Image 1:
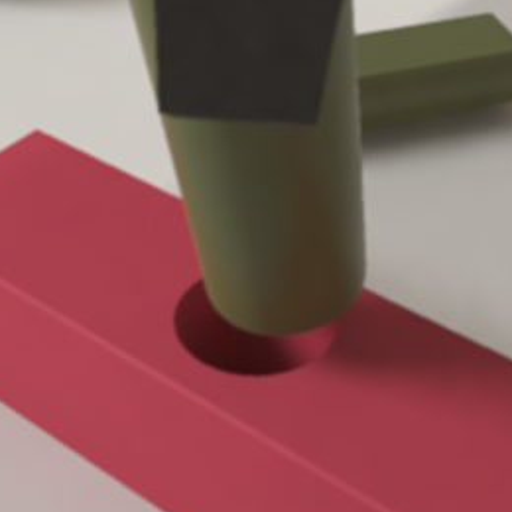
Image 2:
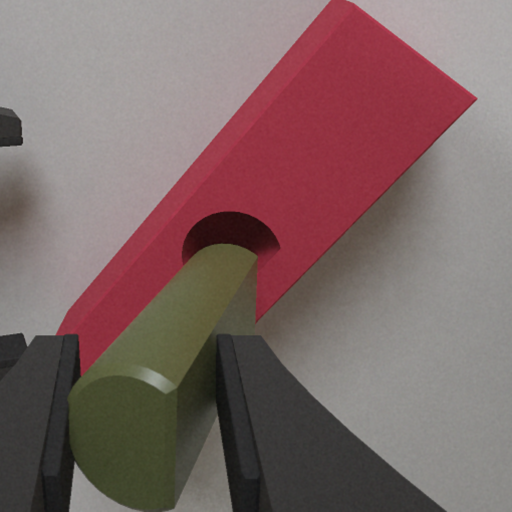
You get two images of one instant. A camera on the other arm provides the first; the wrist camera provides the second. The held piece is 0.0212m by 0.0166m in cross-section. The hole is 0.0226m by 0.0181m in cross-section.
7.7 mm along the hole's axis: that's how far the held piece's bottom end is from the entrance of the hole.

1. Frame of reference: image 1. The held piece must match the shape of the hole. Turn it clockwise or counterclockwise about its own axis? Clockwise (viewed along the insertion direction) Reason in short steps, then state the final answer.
Across its leading end, its midline runs from [215, 280] to [357, 269]
Matched to the hole, that would run from [230, 246] to [344, 305]
So it's rolled about 38° counterclockwise
So: clockwise
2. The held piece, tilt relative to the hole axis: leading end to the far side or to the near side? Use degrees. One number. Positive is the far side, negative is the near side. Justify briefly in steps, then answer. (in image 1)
If it were straight, the held piece would be seen about 50° from end-on
It's seen about 39° from end-on
Its tail end leans 50 - 39 = 11° to the near side, so its leading end points to the far side
So: 11
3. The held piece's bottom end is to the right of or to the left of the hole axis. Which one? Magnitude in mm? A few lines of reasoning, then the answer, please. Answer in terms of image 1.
Leading end at [286, 274], hole at [255, 317]
Gap along the axis ≈ 7.7 mm
Pushed straight in, it lands at [285, 317]
Its miss has a component of 29.2 px right
Scale that way ≈ 7.31 px/mm
Offset = 29.2 / 7.31 = 4.0 mm
So: right, 4.0 mm
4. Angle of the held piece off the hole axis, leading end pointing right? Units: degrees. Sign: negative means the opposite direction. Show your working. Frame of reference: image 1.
Leading end at [286, 274]
20 mm back along its center line: [268, 167]
If it were straight, that would be at [288, 144]
The difference has a component of 19.9 px left
At about 8.63 px/mm, that's 19.9 / 8.63 = 2.3 mm
Its tail end leans asin(2.3 / 20) = 7° that way, so its leading end points right
So: 7
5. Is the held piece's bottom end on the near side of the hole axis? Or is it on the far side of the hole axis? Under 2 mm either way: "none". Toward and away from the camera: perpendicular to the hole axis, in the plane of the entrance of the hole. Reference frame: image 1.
none
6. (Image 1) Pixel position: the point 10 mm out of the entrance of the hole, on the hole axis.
[255, 260]
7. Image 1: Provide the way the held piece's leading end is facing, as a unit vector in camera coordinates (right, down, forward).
[0.14, 0.54, 0.83]
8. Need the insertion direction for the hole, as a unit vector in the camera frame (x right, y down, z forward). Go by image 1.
[0.02, 0.70, 0.72]
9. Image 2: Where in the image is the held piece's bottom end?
[229, 289]
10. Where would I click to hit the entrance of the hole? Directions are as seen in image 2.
[231, 257]
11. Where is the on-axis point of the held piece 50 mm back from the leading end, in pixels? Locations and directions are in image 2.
[157, 401]
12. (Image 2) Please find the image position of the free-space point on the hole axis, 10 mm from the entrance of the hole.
[230, 277]
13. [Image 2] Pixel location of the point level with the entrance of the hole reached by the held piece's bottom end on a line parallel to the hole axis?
[230, 273]
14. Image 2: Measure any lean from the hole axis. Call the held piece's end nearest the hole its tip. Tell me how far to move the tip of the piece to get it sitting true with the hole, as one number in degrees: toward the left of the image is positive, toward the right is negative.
11°
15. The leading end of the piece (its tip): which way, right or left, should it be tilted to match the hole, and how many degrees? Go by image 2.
Left, 11°
